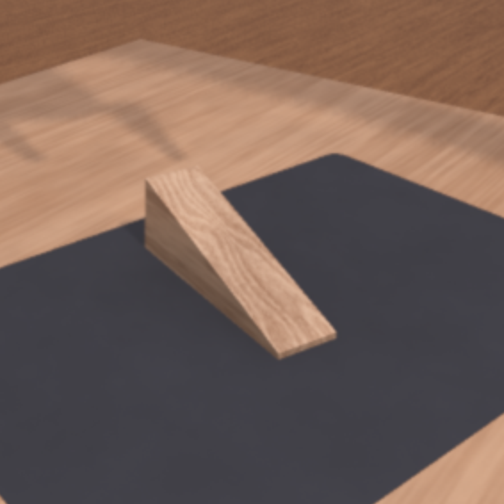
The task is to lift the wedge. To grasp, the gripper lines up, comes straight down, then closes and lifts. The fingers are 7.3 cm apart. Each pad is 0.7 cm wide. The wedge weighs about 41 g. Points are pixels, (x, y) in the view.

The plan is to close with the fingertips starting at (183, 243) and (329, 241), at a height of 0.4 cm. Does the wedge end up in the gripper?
No.
